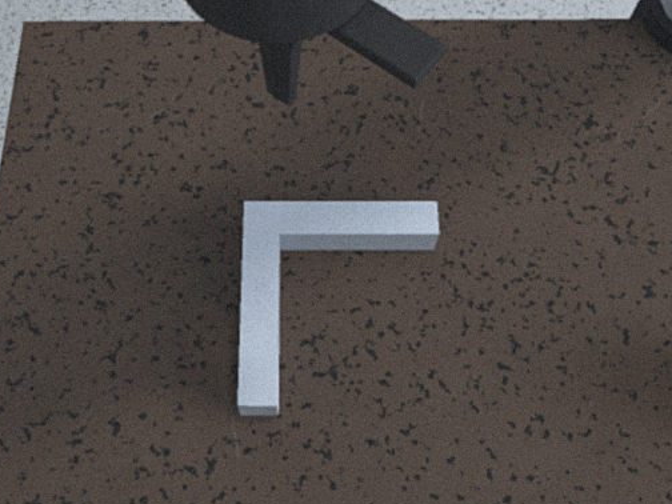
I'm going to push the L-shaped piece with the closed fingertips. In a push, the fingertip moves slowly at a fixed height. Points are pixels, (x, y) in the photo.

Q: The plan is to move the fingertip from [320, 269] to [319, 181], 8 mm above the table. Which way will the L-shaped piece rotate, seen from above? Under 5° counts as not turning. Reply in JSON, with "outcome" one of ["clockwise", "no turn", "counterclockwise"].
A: {"outcome": "counterclockwise"}
